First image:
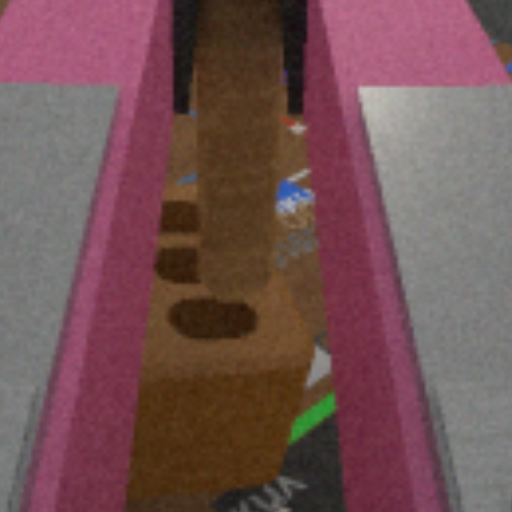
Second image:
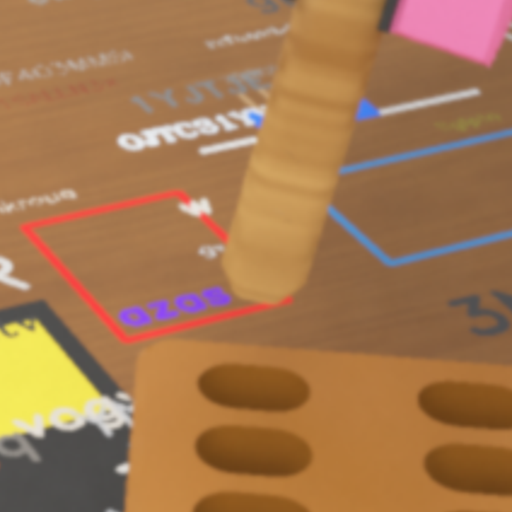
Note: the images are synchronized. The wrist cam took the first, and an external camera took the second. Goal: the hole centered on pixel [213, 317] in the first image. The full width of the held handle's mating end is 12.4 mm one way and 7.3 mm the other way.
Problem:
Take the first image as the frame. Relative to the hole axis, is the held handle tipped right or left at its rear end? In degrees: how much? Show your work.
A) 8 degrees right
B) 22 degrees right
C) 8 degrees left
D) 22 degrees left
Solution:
Lower end at (237, 292)
50 mm back along its center line: (239, 15)
If it were straight, that would be at (293, 16)
The difference has a component of 52.9 px left
At about 7.24 px/mm, that's 52.9 / 7.24 = 7.3 mm
Its rear end leans asin(7.3 / 50) = 8° that way, so its lower end points right
=> C

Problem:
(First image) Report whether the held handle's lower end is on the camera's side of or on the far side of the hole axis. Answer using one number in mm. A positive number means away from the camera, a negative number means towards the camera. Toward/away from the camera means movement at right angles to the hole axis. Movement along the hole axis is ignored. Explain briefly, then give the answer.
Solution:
The first image: lower end at (237, 292), hole at (213, 317)
The second image: lower end at (257, 293), hole at (253, 387)
Let g be the gap along the axis, d the offset away from the first image's camera, and s the offset to the right in the first image
s ≈ 3.1 mm
In the first image it looks 5.0 mm out along the axis: 0.75 g + 0.66 d - 0.01 s = 5.0
In the second image it looks 13.6 mm out along the axis: 0.82 g - 0.54 d + 0.19 s = 13.6
Solving: g = 11.9 mm, d = -6.0 mm
=> -6.0

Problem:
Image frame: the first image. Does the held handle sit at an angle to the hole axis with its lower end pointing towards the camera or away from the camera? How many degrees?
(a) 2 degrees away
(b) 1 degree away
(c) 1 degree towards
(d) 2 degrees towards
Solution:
a

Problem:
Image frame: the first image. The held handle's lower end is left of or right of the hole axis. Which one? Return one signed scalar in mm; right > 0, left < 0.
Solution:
+3.1

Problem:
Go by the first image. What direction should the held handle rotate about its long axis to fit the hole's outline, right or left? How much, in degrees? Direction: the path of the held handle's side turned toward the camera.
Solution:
Right, 3 degrees

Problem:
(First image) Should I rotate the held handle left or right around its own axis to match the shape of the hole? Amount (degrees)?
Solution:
Right, 3 degrees
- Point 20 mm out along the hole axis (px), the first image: (230, 229)
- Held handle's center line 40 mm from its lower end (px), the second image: (327, 55)
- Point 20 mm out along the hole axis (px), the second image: (266, 271)
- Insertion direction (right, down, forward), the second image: [-0.03, 0.85, 0.53]
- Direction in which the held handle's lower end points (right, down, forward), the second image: [-0.17, 0.82, 0.55]
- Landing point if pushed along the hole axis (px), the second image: (250, 360)
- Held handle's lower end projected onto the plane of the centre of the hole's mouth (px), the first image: (226, 343)

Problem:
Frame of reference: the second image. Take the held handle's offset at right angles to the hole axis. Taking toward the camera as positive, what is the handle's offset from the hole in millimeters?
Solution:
-6.7 mm

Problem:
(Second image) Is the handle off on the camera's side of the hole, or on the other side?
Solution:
the other side

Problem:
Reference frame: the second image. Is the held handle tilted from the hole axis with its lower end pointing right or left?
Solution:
Left

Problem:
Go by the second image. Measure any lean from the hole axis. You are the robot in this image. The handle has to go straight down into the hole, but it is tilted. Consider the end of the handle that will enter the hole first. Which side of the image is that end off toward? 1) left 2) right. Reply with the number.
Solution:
1
